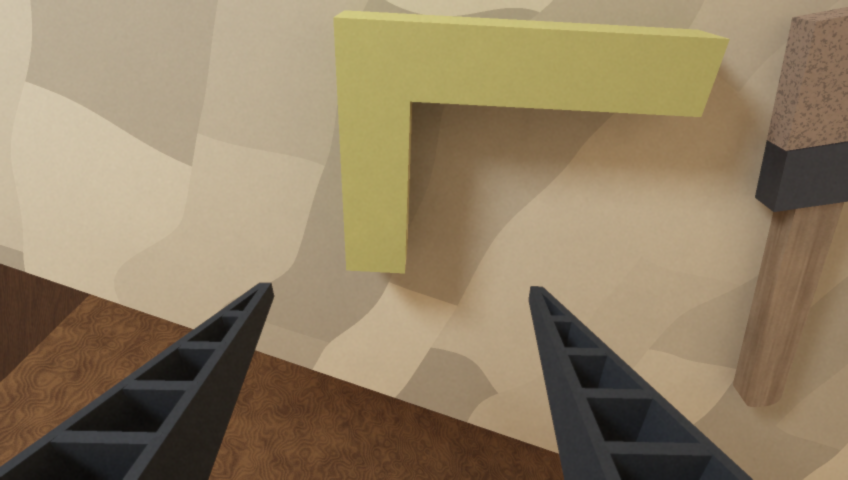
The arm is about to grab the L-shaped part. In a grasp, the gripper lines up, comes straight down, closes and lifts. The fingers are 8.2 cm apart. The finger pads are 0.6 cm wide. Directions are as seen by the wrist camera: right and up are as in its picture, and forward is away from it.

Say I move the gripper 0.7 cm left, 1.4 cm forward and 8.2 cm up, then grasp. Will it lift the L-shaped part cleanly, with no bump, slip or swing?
No.

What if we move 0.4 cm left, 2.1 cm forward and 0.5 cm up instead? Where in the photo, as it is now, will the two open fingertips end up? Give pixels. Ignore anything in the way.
[281, 269] and [505, 272]

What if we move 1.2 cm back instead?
[259, 294] and [539, 298]

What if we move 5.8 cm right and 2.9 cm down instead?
[454, 380] and [712, 384]

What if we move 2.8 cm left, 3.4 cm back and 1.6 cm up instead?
[115, 238] and [446, 242]

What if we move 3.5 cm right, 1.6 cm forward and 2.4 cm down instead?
[385, 352] and [617, 356]

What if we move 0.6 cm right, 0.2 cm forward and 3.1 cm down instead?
[291, 385] and [545, 390]

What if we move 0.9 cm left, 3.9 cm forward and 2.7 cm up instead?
[280, 211] and [483, 213]

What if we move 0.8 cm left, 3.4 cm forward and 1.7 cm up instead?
[280, 237] and [488, 240]
